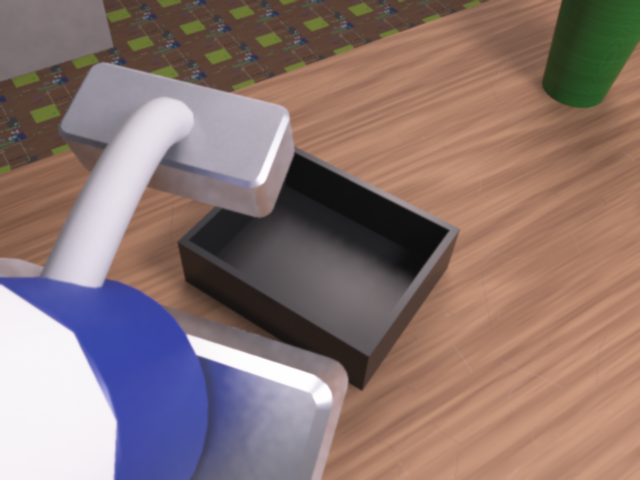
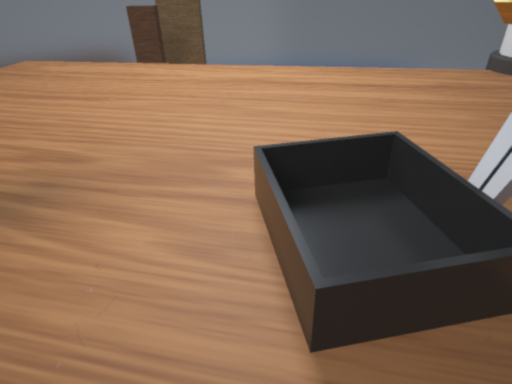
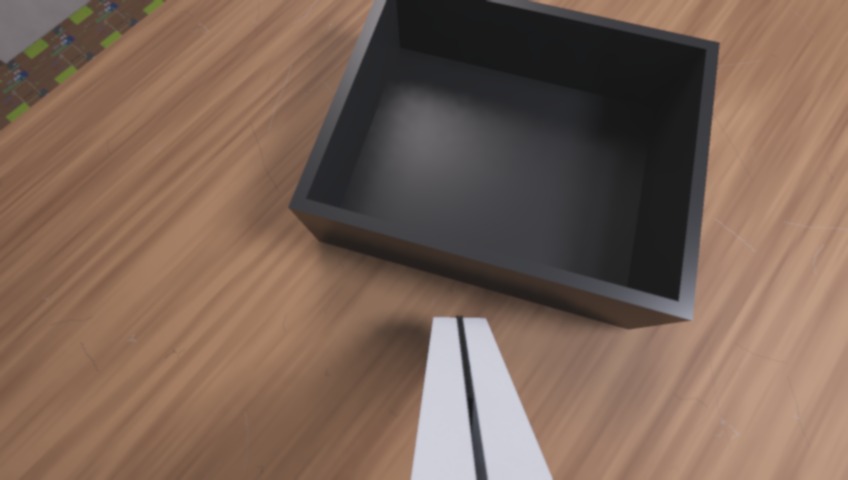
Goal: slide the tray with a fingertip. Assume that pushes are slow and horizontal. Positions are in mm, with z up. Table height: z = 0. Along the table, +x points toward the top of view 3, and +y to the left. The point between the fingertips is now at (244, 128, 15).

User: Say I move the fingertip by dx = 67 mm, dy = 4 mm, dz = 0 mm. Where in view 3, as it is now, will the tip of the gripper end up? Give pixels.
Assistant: (442, 142)

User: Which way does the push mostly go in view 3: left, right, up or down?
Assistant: up

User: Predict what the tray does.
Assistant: It slides, and turns clockwise by about 20° (seen from above).
